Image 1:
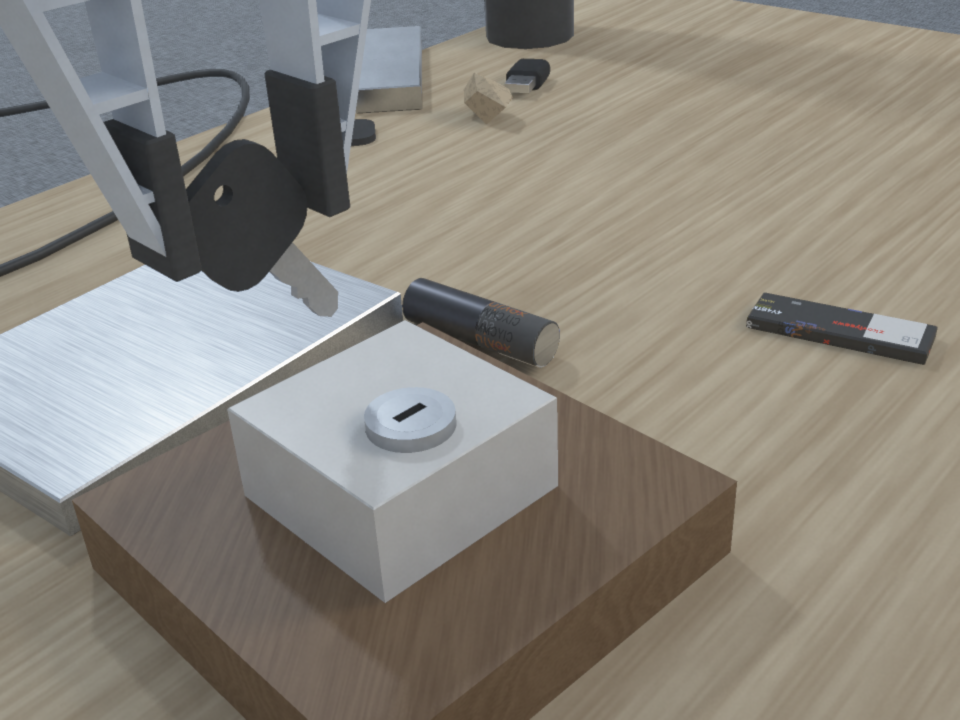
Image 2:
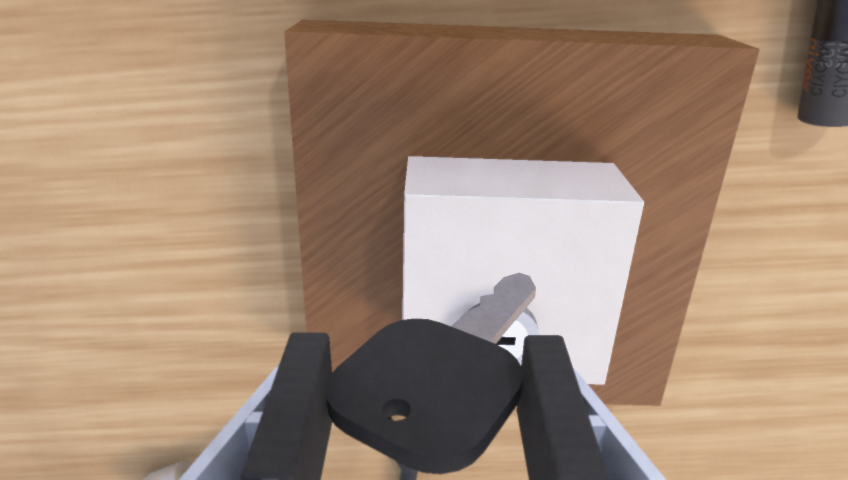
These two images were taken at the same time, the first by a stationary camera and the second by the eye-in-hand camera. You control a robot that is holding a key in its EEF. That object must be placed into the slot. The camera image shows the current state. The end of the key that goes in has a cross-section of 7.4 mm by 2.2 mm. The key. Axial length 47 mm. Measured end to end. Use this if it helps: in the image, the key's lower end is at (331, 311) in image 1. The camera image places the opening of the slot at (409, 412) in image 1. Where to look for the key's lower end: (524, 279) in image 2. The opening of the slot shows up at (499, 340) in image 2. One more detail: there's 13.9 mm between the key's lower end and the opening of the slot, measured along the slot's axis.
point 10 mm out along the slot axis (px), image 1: (405, 371)
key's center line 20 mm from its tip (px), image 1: (281, 258)
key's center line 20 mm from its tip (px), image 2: (472, 334)
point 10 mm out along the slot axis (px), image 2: (503, 369)
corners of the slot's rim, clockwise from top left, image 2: (482, 335), (516, 336), (515, 345), (482, 344)
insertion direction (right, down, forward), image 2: [0.00, -0.46, 0.89]
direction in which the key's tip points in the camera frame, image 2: [0.54, -0.41, 0.74]
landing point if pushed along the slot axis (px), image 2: (514, 244)
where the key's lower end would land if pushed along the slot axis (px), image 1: (338, 366)
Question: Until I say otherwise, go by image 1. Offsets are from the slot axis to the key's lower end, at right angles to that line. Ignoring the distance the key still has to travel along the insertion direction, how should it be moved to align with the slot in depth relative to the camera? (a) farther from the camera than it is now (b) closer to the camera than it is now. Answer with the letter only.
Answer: b
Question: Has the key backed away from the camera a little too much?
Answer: Yes
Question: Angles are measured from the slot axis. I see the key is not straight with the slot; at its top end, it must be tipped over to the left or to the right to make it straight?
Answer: It must be tipped to the right.
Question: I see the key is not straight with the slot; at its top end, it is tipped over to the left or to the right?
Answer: It is tipped to the left.
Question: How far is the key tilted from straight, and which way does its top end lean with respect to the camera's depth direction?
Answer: 22.5 degrees, top end toward the camera
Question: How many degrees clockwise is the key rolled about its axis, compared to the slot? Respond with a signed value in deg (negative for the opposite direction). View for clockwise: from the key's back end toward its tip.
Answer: -1.3
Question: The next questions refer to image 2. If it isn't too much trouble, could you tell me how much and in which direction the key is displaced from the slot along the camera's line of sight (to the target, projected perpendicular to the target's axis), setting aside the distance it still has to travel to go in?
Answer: 23.8 mm toward the camera
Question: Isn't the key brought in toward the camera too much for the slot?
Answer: Yes
